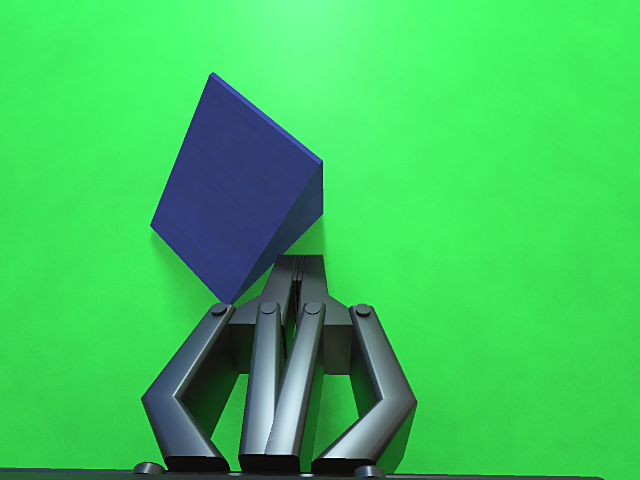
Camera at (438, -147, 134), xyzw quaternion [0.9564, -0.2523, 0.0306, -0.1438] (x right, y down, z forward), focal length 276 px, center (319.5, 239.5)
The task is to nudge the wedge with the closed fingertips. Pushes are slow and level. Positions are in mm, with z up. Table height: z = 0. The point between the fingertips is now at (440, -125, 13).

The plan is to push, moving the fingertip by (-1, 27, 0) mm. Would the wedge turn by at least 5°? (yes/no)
no

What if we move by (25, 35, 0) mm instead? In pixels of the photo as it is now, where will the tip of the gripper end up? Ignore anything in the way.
(311, 188)

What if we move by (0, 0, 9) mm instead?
(299, 272)
